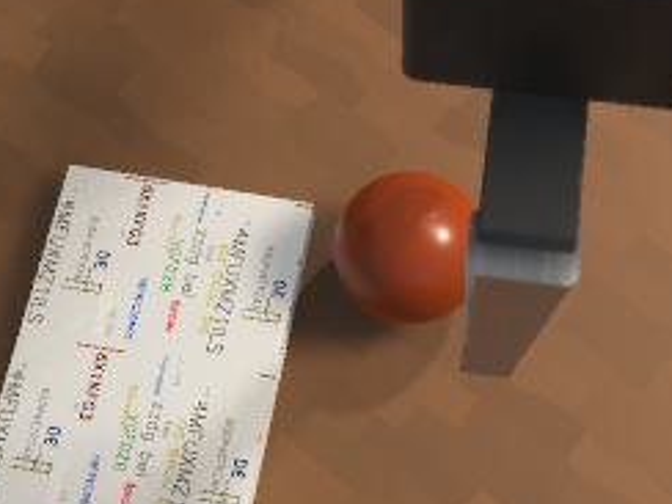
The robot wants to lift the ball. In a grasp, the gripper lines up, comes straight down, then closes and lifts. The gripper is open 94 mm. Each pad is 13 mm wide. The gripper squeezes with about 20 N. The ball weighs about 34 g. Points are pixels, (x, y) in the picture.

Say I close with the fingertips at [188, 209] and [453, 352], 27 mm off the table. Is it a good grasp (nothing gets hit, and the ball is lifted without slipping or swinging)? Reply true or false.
false
